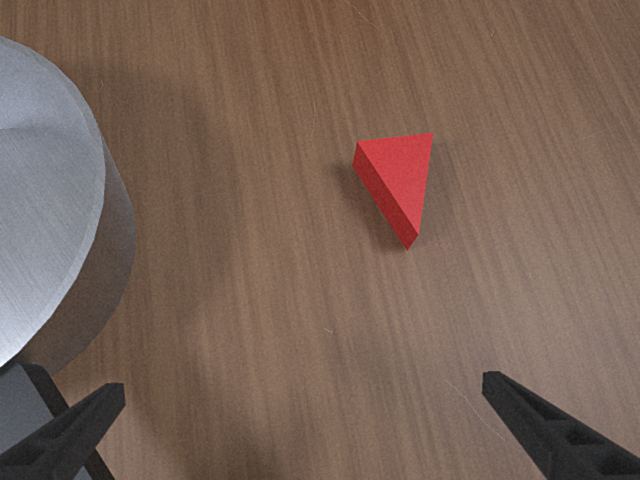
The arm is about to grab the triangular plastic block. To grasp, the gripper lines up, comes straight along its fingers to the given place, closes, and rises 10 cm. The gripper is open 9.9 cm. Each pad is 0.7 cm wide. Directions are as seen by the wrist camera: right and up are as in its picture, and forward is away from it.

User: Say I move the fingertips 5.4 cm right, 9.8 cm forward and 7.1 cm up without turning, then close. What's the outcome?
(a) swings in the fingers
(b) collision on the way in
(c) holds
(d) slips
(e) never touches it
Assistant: c

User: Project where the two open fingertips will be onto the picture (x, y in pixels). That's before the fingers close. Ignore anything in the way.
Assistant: [321, 181] and [518, 178]

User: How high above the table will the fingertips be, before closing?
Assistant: 1.3 cm

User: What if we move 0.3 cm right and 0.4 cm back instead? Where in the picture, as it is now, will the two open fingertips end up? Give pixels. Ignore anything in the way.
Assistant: [128, 398] and [496, 387]

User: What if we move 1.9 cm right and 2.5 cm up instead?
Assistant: [195, 304] and [549, 295]

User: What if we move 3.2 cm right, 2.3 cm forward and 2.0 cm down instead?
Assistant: [254, 430] and [552, 420]

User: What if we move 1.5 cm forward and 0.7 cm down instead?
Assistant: [146, 400] and [464, 390]

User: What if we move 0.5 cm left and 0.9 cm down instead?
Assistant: [106, 425] and [463, 413]

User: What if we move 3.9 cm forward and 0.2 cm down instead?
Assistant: [172, 360] and [443, 353]

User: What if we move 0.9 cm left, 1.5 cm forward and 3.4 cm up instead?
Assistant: [118, 266] and [437, 259]
